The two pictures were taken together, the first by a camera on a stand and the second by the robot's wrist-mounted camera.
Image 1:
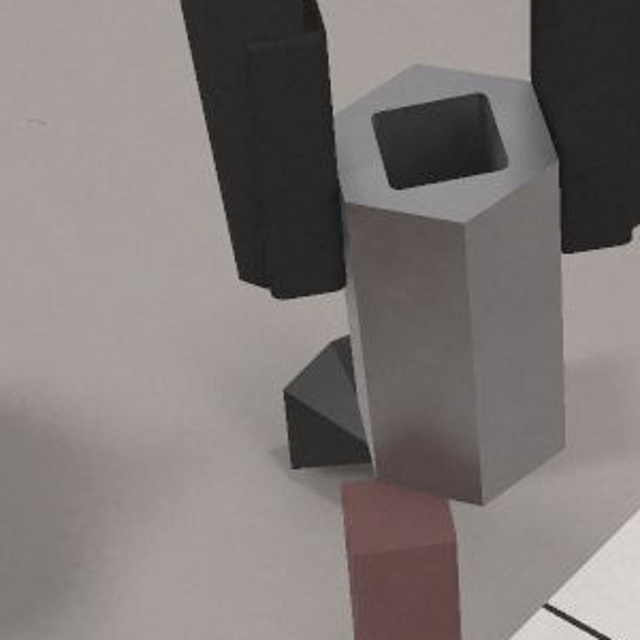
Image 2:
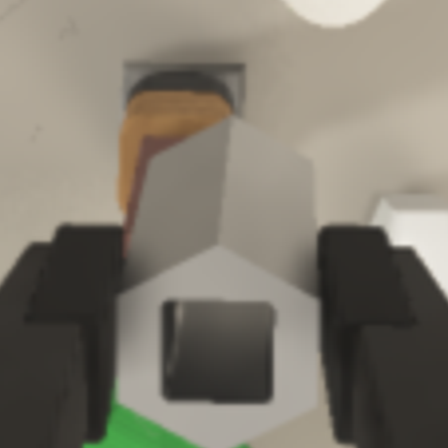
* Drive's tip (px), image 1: (397, 511)
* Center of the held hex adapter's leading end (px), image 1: (460, 427)
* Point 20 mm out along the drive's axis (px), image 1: (386, 347)
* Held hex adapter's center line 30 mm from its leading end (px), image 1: (443, 195)
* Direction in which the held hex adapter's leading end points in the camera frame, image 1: [0.17, 0.66, 0.74]
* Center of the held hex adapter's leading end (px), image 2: (231, 203)
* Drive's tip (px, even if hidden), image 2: (162, 276)
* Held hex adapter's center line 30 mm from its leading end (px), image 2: (220, 321)
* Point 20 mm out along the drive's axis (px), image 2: (154, 339)
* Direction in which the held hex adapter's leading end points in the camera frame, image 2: [0.03, -0.28, 0.96]
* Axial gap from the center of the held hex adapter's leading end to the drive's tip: 1.1 mm
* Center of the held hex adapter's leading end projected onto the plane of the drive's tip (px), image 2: (231, 200)
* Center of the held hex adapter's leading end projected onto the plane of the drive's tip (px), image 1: (460, 435)

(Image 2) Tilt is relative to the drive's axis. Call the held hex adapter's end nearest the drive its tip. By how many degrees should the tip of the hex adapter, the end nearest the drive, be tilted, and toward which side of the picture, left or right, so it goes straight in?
2° to the left

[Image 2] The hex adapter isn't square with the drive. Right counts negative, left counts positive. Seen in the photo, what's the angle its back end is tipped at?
2°

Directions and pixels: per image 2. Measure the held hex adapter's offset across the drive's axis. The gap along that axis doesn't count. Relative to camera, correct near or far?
Far

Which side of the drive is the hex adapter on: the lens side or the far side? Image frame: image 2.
the lens side

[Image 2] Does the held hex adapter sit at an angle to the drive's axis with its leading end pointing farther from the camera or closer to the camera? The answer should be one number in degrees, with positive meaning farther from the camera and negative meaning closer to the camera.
-6

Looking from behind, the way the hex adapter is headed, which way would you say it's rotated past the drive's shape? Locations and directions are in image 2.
Counterclockwise.

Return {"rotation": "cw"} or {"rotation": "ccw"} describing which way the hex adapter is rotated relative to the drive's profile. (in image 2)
{"rotation": "ccw"}
